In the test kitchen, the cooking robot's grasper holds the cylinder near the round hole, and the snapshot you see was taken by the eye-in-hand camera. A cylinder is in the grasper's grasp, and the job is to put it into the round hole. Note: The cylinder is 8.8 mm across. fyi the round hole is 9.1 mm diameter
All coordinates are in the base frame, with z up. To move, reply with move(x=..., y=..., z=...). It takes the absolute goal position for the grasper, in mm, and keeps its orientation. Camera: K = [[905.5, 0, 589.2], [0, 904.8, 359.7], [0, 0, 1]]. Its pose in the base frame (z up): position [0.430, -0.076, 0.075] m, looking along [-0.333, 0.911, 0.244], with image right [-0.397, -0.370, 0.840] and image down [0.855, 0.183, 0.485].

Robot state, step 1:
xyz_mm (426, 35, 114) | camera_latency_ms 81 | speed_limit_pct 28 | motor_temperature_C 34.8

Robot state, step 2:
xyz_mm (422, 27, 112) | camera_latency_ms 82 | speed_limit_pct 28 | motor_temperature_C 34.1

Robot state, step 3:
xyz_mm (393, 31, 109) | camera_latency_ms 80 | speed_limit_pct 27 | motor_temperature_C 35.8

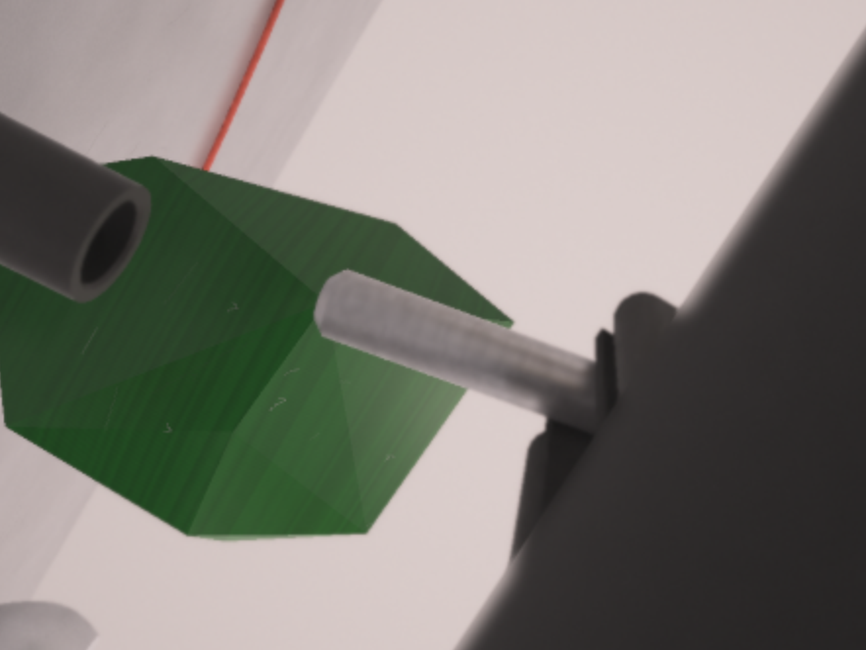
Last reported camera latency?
80 ms
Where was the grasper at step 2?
(422, 27, 112)
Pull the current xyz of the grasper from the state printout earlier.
(393, 31, 109)
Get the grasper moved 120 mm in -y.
move(x=393, y=-89, z=109)
